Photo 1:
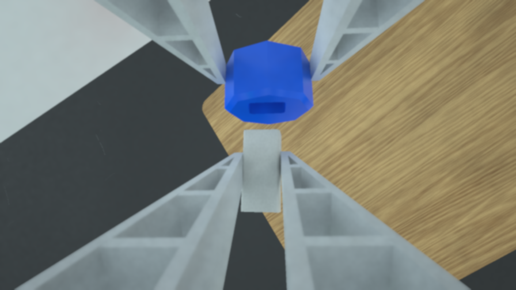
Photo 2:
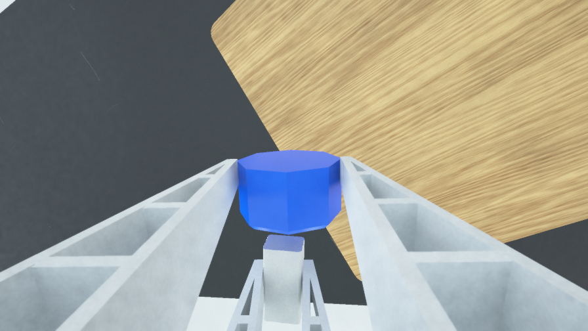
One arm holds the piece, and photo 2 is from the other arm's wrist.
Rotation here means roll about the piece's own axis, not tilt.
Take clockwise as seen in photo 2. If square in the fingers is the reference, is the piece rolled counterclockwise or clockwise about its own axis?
clockwise
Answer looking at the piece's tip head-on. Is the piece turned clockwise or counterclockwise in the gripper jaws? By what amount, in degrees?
clockwise, 5°
